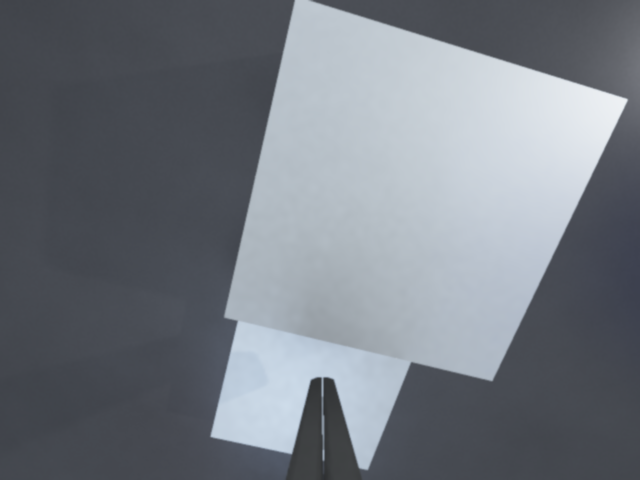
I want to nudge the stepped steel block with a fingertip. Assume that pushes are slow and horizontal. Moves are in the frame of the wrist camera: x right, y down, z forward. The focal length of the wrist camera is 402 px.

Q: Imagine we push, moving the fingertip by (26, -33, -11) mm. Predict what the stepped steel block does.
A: It slides, and turns counterclockwise by about 15° (seen from above).

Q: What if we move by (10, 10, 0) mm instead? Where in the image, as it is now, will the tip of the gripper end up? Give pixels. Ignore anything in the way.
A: (359, 426)

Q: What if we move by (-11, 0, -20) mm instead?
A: (271, 425)
